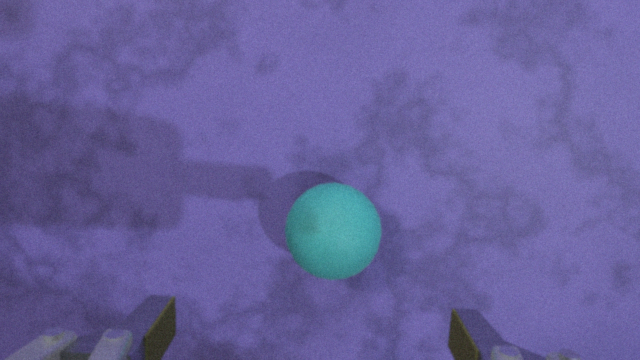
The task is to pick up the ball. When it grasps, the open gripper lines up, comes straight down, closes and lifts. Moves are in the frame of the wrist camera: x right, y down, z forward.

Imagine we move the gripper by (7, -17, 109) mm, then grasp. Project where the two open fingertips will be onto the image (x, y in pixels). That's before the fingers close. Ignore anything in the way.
(250, 226) and (406, 233)

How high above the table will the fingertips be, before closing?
33 mm

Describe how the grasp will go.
It's held firmly, and lifts cleanly.
